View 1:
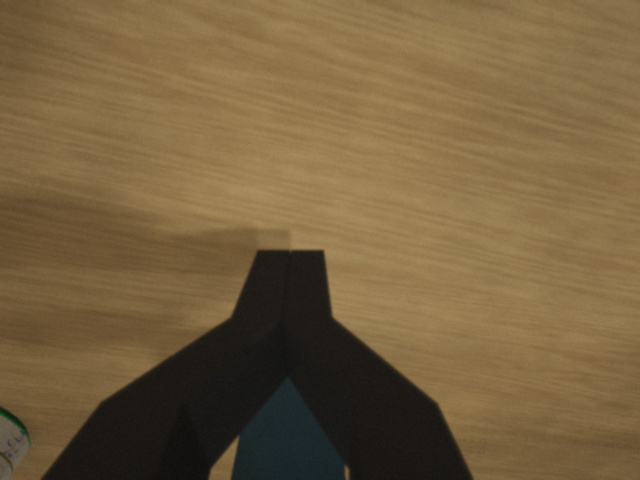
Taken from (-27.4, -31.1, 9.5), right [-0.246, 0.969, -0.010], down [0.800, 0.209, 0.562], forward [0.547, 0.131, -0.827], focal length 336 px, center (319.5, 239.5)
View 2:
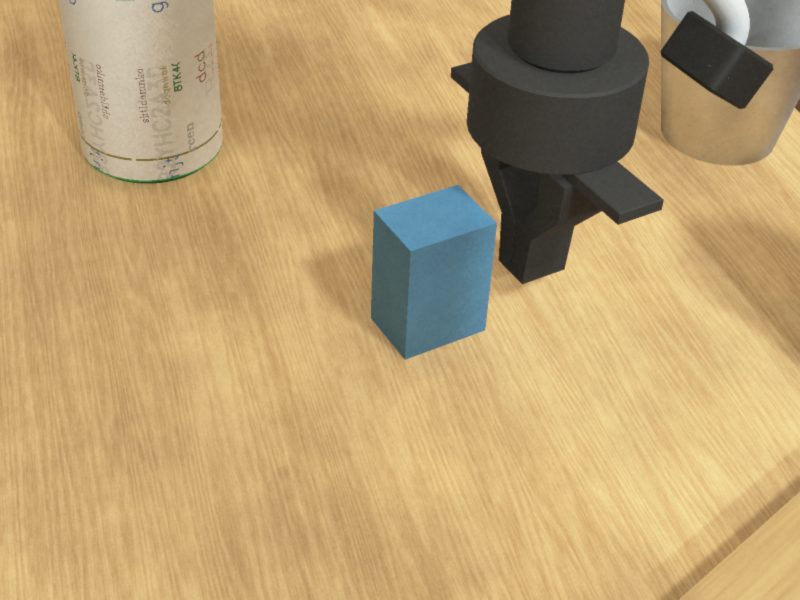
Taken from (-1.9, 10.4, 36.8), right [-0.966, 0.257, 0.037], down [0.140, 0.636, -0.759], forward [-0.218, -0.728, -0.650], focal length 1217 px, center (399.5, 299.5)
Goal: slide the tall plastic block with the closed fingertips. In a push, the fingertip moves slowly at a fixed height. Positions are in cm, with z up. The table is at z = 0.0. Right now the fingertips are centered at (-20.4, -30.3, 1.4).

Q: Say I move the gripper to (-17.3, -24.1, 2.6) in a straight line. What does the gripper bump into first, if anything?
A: The tall plastic block
